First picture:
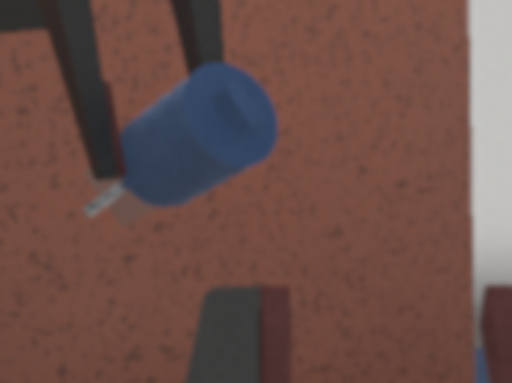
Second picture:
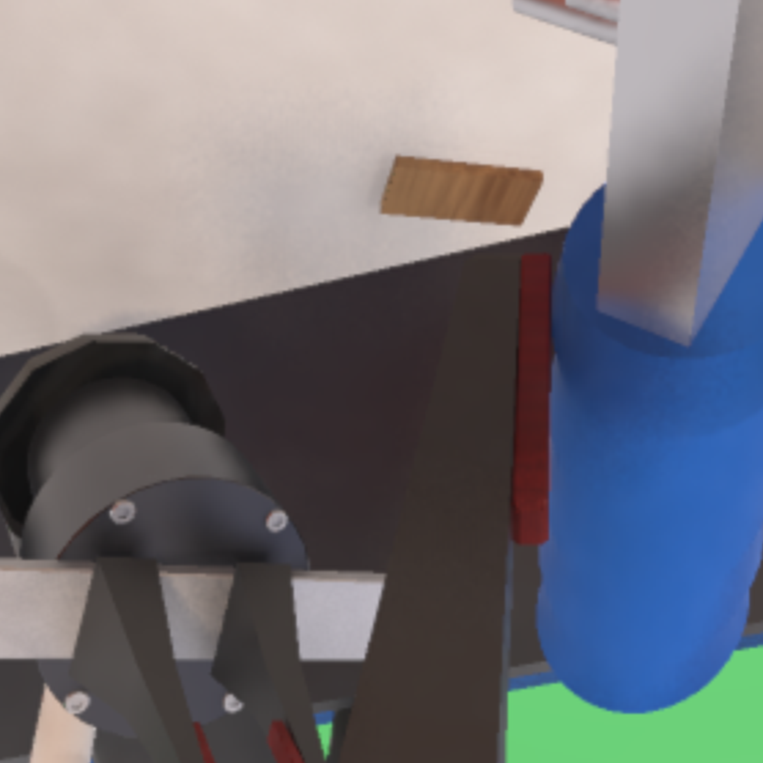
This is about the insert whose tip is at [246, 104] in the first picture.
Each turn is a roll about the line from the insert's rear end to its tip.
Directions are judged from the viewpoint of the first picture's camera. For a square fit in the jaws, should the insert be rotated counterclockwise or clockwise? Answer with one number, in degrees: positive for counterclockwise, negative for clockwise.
-27

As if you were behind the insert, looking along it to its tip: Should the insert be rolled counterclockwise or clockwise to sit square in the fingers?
Counterclockwise

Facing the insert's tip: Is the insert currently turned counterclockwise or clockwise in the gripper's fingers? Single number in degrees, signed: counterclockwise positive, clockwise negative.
27

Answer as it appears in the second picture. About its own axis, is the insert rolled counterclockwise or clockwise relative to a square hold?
Clockwise
